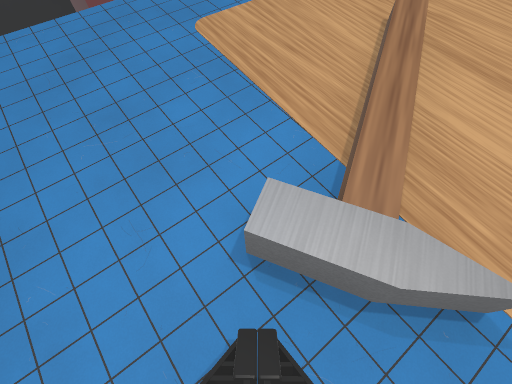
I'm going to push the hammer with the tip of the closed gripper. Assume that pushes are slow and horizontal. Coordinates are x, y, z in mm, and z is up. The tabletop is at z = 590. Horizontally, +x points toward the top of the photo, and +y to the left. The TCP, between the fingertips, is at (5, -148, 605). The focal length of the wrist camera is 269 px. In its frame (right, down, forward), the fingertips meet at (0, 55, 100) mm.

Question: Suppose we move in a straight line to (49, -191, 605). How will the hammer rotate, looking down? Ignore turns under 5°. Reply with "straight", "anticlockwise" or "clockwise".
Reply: straight
